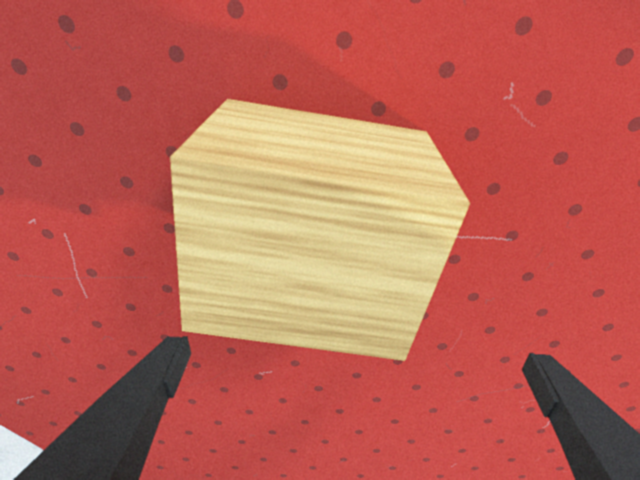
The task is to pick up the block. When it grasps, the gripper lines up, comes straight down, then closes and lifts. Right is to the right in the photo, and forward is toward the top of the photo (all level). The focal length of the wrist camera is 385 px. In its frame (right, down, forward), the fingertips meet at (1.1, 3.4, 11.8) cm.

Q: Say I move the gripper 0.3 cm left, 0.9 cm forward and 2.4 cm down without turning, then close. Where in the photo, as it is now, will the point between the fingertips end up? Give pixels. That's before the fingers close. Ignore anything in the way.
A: (346, 279)

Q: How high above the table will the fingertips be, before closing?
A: 2.3 cm

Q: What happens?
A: It's held firmly, and lifts cleanly.

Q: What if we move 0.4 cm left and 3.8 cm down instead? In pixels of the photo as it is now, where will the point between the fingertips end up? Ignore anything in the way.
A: (341, 274)

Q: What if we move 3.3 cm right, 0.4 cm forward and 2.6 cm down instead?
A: (446, 289)
